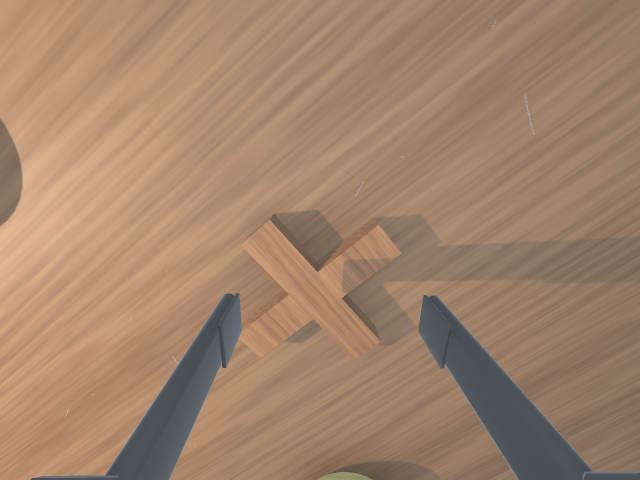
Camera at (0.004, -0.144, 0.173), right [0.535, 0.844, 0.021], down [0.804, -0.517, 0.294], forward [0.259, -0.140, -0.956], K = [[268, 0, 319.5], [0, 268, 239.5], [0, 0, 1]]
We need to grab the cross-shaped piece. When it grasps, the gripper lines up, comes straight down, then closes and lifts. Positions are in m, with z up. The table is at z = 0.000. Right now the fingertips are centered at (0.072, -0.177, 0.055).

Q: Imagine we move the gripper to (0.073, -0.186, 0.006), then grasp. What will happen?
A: It's held firmly, and lifts cleanly.

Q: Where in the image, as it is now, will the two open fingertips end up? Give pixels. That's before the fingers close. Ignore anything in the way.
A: (250, 280) and (383, 281)

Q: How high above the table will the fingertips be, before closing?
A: 0.006 m
